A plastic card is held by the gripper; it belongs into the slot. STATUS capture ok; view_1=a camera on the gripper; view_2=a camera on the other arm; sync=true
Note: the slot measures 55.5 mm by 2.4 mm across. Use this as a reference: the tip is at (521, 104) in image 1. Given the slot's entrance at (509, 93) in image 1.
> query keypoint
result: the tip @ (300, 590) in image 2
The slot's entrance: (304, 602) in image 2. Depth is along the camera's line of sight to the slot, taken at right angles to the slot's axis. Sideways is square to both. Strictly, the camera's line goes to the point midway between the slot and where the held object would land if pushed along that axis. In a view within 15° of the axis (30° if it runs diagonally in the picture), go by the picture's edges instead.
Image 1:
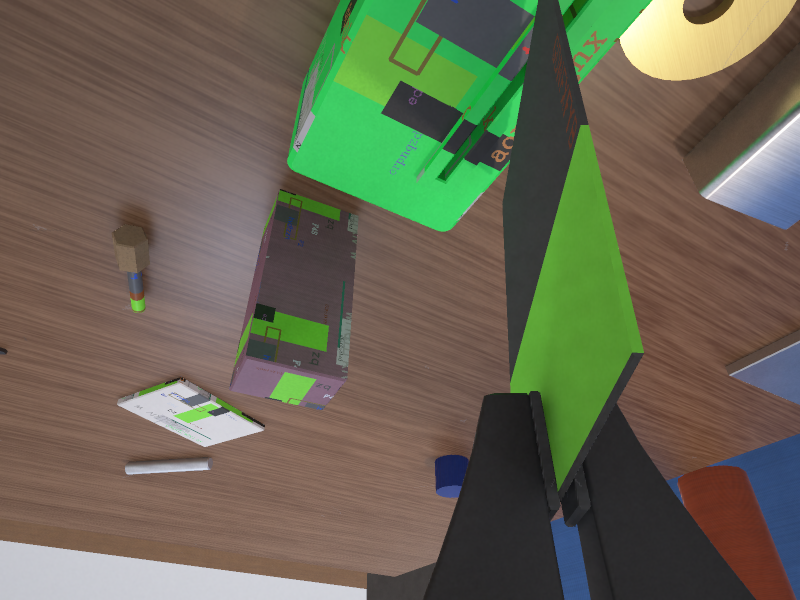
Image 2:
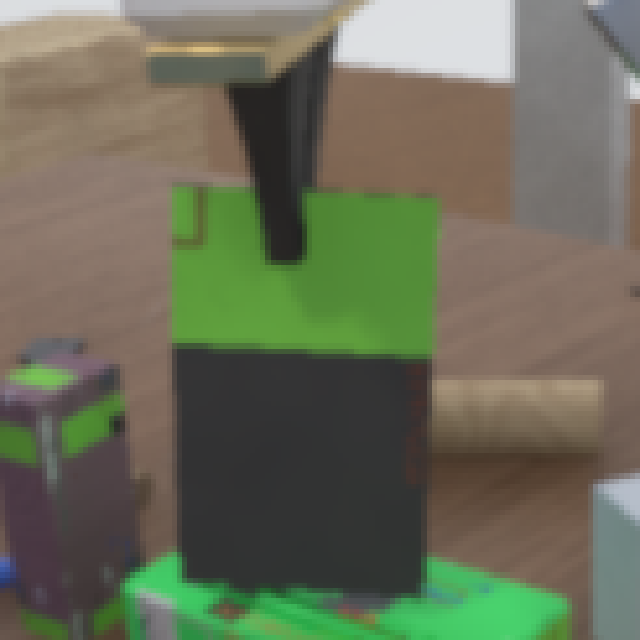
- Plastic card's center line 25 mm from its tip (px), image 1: (528, 173)
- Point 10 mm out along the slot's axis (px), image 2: (300, 561)
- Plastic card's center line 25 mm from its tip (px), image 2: (299, 481)
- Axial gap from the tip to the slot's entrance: 0.41 cm
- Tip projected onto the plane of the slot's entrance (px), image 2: (302, 607)
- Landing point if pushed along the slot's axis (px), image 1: (519, 93)
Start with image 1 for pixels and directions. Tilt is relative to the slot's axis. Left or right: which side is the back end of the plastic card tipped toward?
Left
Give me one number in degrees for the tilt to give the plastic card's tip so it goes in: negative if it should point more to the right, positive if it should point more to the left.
+4°
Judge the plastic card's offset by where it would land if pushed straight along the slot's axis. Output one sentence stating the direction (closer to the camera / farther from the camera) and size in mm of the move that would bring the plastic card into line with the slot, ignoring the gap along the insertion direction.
Move it 0.8 mm closer to the camera.
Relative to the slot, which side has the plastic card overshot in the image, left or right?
Right
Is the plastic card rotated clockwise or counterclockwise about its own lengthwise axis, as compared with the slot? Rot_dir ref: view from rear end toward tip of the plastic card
Counterclockwise
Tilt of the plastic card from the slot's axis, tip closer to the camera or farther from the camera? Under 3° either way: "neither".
Farther
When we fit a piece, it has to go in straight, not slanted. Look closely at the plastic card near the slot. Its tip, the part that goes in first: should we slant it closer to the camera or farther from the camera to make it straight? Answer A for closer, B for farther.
A
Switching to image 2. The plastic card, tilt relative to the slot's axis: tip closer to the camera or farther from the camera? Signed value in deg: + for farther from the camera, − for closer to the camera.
-4
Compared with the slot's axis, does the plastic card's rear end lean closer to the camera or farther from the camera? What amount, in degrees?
4° farther
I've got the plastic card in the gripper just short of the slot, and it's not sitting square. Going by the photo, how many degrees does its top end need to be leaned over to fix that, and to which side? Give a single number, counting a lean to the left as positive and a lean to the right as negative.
4°
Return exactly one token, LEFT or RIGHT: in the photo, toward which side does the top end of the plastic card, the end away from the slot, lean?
RIGHT
